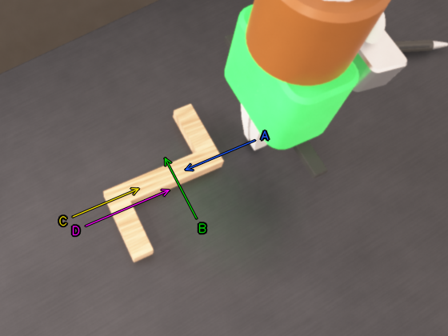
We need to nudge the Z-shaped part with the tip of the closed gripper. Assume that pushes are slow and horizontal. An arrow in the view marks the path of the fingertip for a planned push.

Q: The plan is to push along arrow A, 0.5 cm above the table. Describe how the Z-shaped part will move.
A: It slides along with almost no turn.
